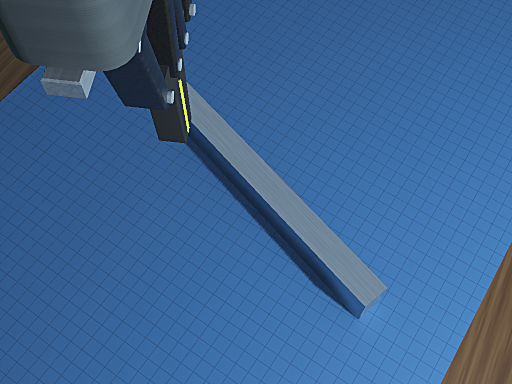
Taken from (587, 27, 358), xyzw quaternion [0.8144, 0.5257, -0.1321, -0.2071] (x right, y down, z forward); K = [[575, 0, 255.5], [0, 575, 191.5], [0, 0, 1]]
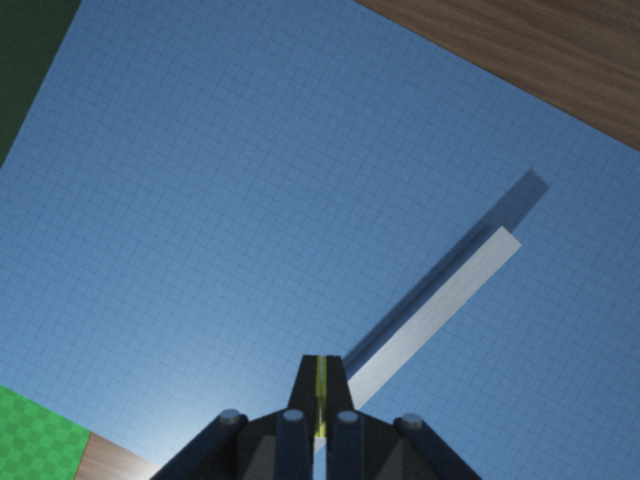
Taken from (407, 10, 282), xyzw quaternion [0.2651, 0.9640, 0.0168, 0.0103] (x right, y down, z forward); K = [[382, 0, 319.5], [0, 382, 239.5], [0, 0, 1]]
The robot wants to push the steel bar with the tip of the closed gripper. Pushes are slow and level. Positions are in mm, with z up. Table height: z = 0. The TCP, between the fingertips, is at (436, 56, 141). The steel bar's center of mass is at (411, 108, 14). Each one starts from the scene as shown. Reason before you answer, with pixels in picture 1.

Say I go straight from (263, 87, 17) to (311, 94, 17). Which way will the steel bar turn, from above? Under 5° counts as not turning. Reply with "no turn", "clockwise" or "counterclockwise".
Center of mass: (256, 182)
Path: (154, 40) to (184, 81)
The line of the push goes through the center of mass.
That leaves almost no lever to turn it.
Answer: no turn

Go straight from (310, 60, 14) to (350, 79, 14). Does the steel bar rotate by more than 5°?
Center of mass: (256, 182)
Path: (141, 96) to (185, 129)
The line of the push goes through the center of mass.
That leaves almost no lever to turn it.
Answer: No.
